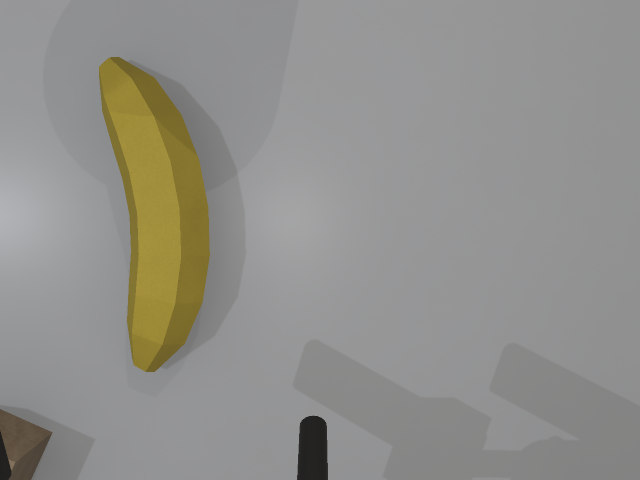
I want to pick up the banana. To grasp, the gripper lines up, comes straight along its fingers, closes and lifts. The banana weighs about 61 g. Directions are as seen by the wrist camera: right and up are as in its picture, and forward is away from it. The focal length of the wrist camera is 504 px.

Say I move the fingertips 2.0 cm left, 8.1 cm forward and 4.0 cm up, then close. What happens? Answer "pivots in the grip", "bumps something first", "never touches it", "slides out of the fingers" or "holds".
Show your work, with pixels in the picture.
Open fingertips: (82, 264) and (258, 267)
Their height above the table: 1.2 cm
Way in: clear.
The fingers overlap it by 1.8 cm from their tips.
Width at the pads: 3.1 cm
Once gripped, the pads press on it about 15° from head-on.
Weight: about 61 g
Center of mass: (158, 212)
The pads can hold that.
Answer: holds

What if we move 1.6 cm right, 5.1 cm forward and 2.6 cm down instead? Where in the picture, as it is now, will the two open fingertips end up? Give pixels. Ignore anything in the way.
(145, 460) and (351, 463)

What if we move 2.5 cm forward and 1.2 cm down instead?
(60, 448) and (302, 452)

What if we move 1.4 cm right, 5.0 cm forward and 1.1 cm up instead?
(138, 352) and (345, 356)

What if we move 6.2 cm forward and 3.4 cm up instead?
(112, 282) and (306, 286)

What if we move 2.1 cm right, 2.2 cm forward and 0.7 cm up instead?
(130, 386) and (376, 390)

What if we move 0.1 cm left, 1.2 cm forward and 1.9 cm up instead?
(33, 355) and (298, 360)
